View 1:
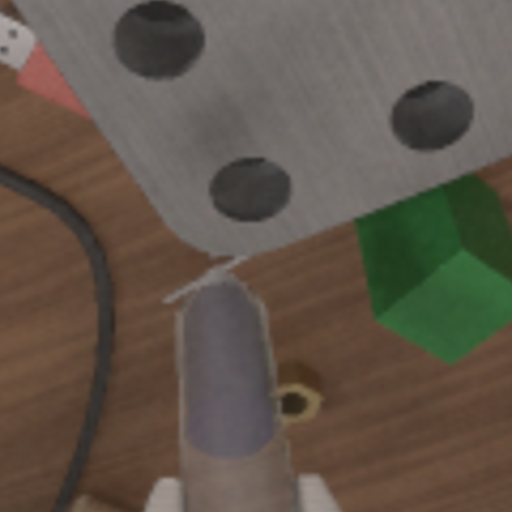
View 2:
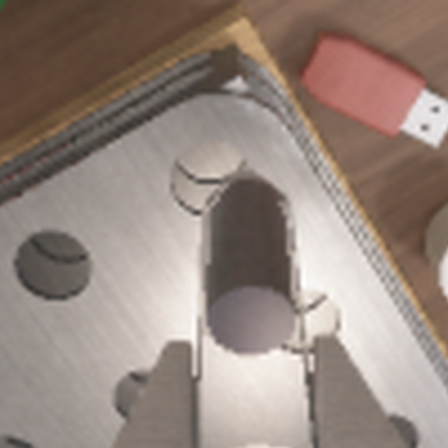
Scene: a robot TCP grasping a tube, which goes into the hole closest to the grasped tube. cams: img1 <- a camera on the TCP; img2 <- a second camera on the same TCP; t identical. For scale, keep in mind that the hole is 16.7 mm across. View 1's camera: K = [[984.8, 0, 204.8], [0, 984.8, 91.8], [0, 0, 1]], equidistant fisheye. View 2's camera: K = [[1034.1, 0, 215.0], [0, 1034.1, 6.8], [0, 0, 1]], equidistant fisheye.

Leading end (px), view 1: (217, 275)
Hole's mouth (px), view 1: (251, 190)
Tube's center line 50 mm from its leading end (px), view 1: (234, 457)
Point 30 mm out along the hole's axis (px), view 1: (259, 296)
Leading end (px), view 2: (245, 176)
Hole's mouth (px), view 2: (210, 179)
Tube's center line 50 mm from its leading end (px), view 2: (252, 350)
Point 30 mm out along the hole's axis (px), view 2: (211, 239)
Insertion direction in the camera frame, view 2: [-0.01, -0.19, 0.98]
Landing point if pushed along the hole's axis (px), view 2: (242, 146)
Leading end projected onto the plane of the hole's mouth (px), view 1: (215, 217)

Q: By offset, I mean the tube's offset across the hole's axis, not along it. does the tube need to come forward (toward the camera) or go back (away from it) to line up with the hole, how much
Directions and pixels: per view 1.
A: forward, 6.4 mm

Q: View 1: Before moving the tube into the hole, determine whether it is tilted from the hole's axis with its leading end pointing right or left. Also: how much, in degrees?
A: Left, 2°

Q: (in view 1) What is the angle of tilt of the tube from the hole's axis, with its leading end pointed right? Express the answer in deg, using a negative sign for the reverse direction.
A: -2

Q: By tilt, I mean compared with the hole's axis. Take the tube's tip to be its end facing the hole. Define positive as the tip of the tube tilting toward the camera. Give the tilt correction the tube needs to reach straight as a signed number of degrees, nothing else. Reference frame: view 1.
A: 10

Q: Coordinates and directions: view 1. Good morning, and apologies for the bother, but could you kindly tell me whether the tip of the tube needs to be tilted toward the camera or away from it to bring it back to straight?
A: Toward

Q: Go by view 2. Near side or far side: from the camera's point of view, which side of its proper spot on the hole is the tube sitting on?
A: Near side

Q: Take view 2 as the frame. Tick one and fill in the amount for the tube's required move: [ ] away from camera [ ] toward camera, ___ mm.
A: Away from camera, 6.9 mm
